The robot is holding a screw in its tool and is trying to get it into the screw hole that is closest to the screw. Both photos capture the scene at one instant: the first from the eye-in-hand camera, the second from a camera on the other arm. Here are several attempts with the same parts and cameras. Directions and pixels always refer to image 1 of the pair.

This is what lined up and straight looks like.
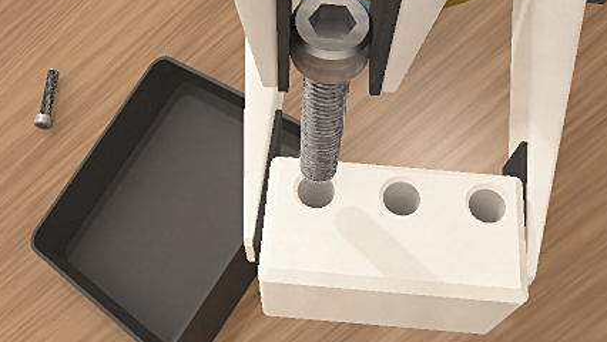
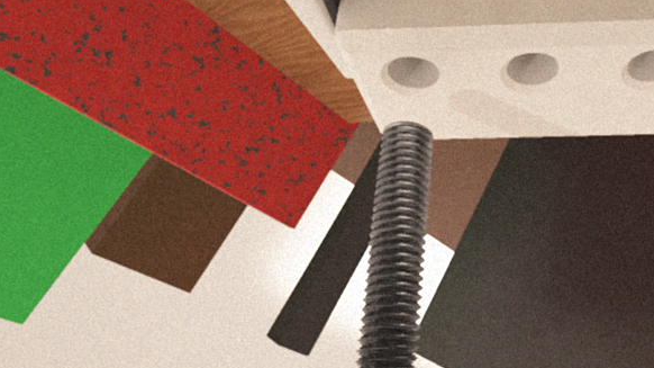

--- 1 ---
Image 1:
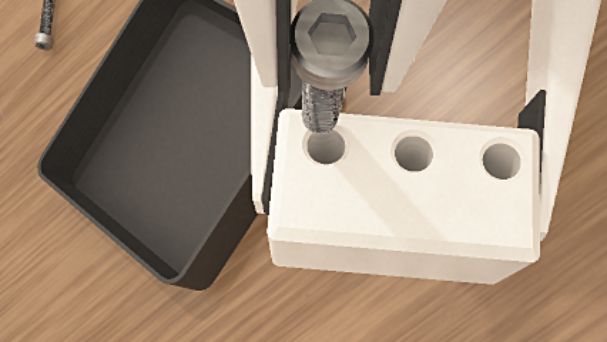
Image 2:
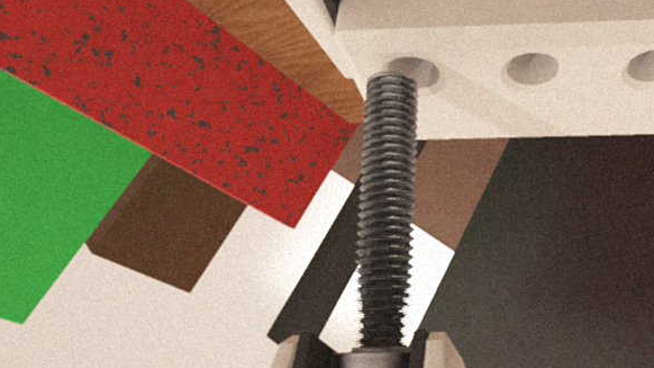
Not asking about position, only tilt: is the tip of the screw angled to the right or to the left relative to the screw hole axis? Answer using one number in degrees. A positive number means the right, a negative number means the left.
-1.1
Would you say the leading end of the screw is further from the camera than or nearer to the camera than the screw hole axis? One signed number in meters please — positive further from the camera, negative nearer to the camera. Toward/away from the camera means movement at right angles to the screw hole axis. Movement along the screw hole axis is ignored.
0.0045
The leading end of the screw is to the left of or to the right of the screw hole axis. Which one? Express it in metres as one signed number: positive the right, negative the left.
-0.0020
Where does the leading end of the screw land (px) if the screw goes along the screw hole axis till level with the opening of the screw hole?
[319, 124]
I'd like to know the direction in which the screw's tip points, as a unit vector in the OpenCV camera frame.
[-0.02, 0.09, 1.00]
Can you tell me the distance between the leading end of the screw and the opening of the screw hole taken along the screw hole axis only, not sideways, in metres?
0.0042 m
